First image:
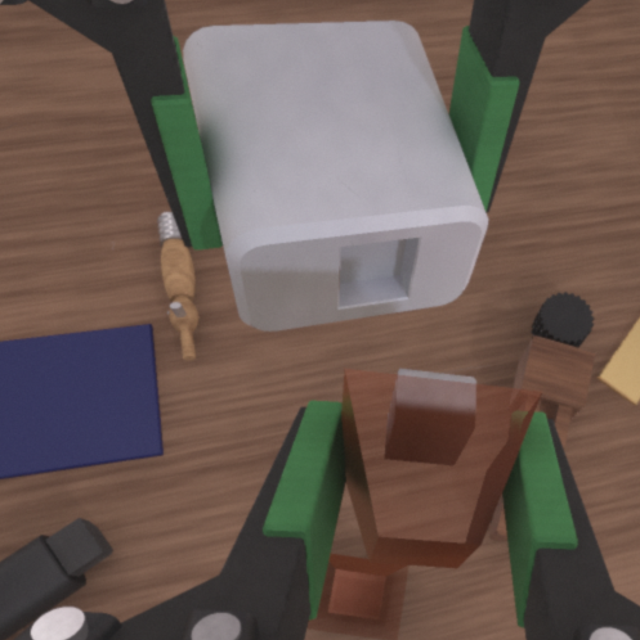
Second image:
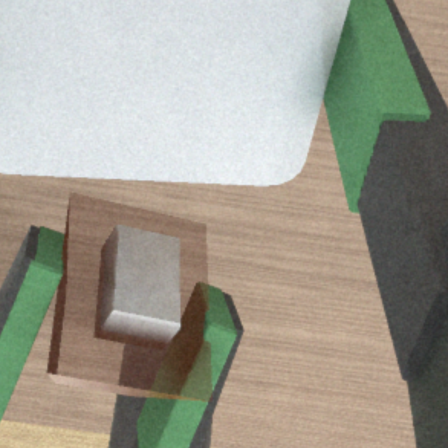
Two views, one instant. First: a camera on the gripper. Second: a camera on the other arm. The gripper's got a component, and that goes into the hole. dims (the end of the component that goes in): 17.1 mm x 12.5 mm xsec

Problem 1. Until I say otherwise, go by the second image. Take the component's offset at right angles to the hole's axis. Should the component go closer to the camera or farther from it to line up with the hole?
Farther
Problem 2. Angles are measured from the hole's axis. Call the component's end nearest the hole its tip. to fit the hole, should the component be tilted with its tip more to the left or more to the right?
left
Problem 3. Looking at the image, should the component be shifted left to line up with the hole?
Yes
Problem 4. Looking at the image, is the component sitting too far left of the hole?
No
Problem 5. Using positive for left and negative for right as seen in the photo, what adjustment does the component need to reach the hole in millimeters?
+0.6 mm
